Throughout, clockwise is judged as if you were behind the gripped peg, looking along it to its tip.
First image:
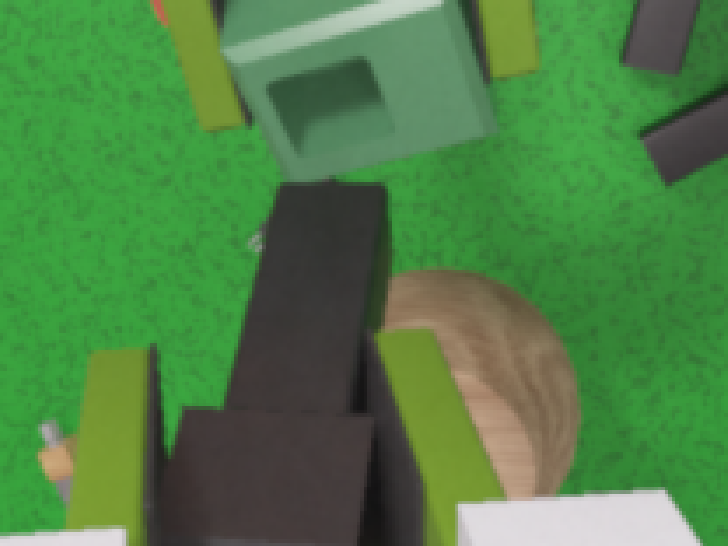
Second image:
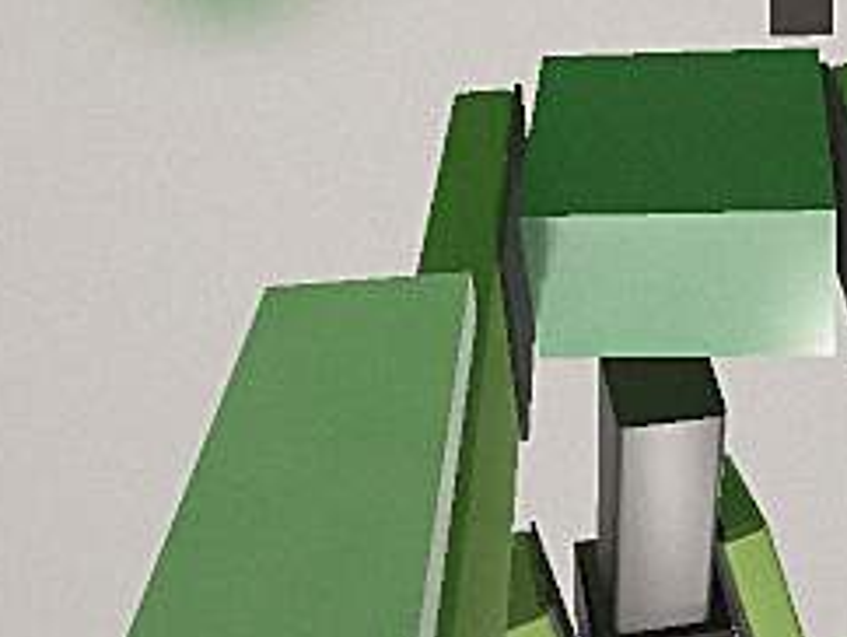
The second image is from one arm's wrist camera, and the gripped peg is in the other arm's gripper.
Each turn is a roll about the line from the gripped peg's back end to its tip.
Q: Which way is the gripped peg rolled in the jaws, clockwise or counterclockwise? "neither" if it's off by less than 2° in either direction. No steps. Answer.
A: Counterclockwise
